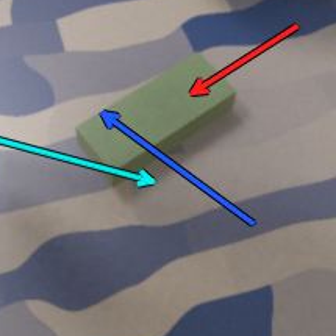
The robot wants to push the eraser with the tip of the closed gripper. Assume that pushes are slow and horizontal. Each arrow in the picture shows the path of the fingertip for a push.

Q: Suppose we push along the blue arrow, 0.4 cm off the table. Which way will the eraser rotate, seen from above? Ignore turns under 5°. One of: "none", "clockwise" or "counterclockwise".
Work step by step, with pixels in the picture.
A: The push goes from (252, 223) to (103, 113).
In the picture, it goes mostly left.
The center of mass is at (156, 117).
The push's line passes below the center of mass.
Pushing left, below the center of mass, turns it clockwise.
Answer: clockwise
